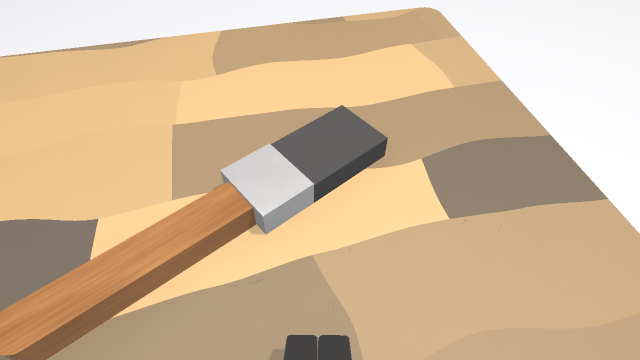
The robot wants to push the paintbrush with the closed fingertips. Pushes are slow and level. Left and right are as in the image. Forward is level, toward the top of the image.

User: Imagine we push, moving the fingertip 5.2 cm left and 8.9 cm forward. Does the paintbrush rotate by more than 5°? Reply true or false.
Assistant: true
